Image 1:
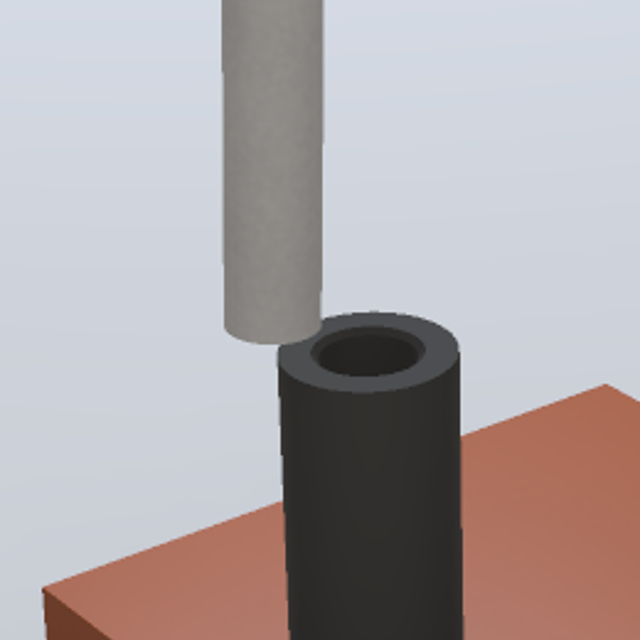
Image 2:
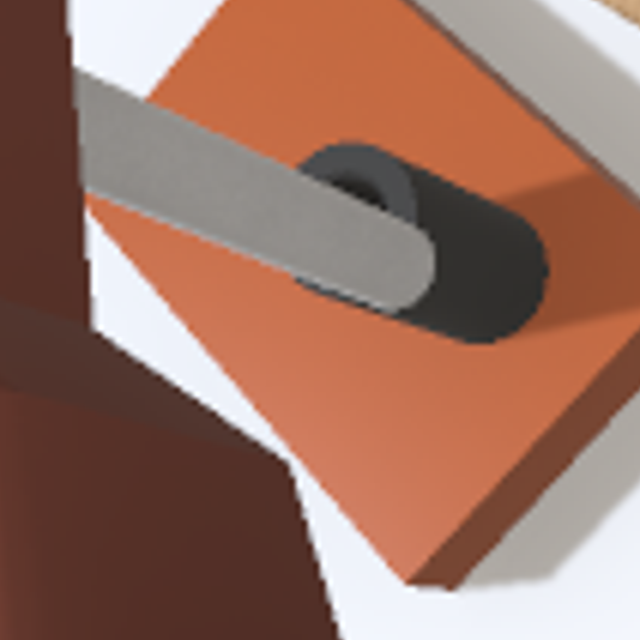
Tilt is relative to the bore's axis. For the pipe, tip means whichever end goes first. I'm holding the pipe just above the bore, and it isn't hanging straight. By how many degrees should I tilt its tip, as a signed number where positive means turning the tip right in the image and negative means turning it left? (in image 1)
2°

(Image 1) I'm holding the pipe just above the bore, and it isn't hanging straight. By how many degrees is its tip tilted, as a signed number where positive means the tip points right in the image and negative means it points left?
-2°

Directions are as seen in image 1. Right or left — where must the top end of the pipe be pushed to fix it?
It must be pushed to the left.

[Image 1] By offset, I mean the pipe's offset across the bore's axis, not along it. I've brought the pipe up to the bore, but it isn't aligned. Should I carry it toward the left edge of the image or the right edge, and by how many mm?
The right edge, 7 mm

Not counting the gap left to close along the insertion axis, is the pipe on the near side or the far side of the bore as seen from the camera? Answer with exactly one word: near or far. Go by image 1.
near

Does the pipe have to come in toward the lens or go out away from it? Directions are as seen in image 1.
out
